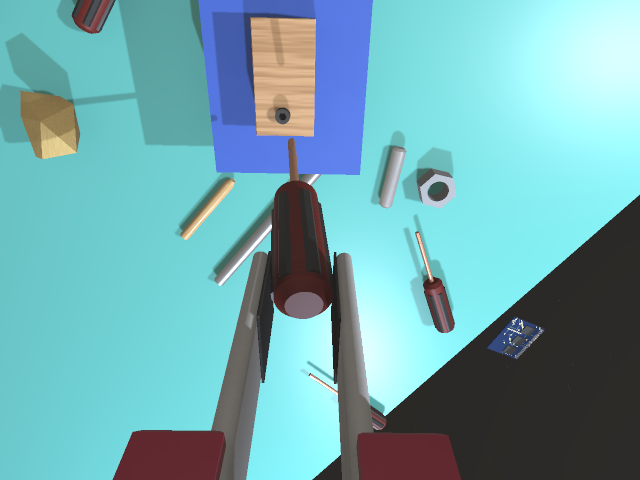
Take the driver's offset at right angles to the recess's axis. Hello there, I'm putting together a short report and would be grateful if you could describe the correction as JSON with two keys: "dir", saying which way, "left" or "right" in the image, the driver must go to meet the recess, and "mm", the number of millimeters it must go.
{"dir": "left", "mm": 5.5}
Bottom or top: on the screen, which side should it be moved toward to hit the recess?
top
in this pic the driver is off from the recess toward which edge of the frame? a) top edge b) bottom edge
b
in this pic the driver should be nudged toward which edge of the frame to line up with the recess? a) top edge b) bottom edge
a
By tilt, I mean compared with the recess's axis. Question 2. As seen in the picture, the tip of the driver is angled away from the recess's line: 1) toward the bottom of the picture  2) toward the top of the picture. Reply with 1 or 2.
2
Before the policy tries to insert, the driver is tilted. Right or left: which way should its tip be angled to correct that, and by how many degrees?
Right, 4.6 degrees
